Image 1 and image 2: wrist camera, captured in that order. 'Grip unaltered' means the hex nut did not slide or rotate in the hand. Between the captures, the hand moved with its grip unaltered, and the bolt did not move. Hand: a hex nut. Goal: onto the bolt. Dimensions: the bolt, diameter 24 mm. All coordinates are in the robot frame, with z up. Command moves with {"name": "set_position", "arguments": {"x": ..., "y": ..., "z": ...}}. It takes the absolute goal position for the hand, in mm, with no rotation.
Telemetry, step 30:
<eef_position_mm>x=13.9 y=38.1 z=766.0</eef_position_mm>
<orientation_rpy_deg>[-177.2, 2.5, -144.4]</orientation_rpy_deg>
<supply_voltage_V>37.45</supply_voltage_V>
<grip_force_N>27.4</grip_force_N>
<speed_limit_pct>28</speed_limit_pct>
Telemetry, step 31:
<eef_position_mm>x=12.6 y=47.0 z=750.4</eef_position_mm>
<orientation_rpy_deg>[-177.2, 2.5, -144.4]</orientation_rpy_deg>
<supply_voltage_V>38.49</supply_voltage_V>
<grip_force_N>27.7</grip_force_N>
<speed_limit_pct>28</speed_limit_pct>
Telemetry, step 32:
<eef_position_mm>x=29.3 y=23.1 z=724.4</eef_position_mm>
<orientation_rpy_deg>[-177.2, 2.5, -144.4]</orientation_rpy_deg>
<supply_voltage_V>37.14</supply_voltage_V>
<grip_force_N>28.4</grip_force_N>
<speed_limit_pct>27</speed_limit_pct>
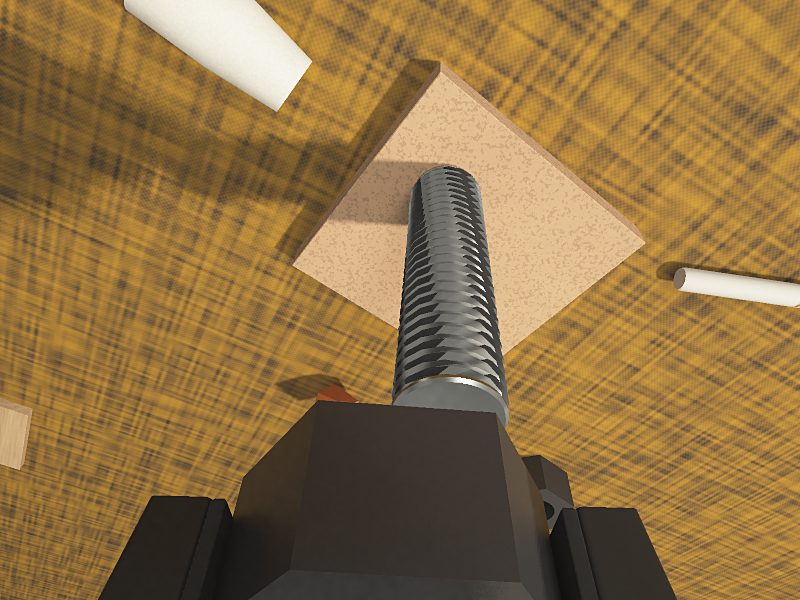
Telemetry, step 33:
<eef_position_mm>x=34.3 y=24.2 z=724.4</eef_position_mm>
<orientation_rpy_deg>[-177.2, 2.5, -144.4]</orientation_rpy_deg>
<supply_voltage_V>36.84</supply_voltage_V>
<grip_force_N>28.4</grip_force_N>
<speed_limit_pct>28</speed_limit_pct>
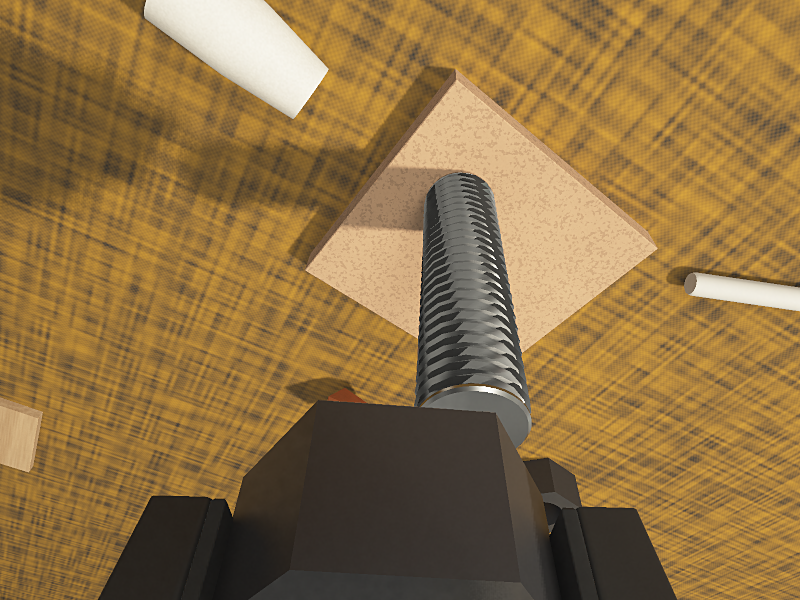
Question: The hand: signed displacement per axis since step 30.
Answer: x=20.4 y=-13.9 z=-41.6
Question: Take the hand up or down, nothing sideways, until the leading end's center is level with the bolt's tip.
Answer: {"name": "set_position", "arguments": {"x": 34.3, "y": 24.2, "z": 701.6}}
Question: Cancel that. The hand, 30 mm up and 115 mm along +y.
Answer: {"name": "set_position", "arguments": {"x": 34.3, "y": 139.2, "z": 754.4}}
